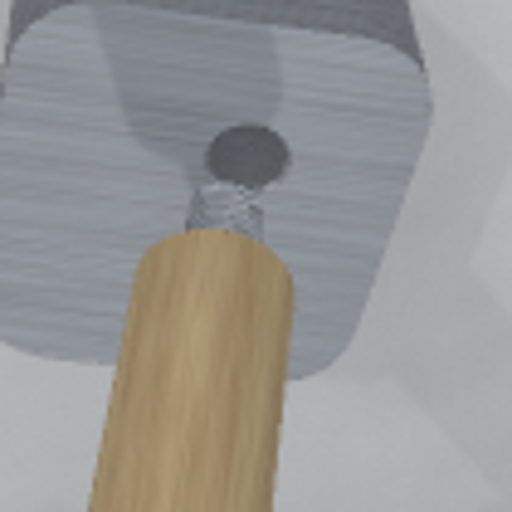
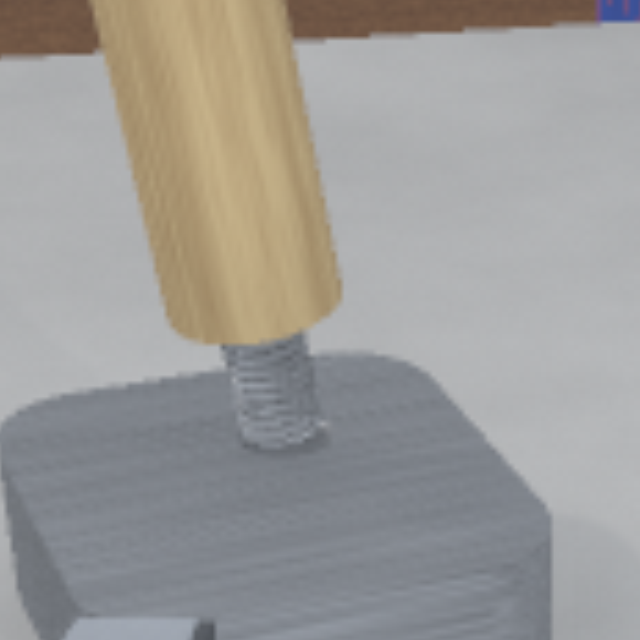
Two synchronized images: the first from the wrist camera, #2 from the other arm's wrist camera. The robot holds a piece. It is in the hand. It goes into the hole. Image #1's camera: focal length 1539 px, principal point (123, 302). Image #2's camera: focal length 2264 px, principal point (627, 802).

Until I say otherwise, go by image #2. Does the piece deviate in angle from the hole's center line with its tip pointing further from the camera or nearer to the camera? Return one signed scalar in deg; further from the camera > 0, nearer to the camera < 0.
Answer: 4

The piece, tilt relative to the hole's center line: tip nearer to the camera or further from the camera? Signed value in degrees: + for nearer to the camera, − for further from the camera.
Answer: -4
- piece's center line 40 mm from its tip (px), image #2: (211, 102)
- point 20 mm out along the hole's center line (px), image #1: (257, 260)

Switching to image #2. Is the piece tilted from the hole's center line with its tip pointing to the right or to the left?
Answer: right

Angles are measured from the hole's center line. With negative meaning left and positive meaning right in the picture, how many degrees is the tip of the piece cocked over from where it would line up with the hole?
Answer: 7°
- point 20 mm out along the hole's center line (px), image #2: (275, 278)
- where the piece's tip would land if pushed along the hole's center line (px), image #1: (224, 191)
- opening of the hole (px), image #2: (285, 434)
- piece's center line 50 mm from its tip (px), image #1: (182, 498)

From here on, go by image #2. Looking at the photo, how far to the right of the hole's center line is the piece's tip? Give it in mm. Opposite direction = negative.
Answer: 0
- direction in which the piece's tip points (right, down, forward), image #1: [0.14, -0.66, 0.73]
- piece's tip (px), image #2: (282, 426)

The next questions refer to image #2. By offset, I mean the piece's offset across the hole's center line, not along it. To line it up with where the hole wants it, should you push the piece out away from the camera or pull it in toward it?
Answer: Push out

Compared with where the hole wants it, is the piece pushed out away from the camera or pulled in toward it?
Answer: Pulled in
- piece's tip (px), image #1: (226, 210)
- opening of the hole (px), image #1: (247, 161)
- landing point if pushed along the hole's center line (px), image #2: (284, 455)

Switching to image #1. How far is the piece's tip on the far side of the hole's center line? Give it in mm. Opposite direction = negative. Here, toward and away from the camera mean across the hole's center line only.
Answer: 5

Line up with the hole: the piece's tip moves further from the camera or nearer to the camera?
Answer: nearer
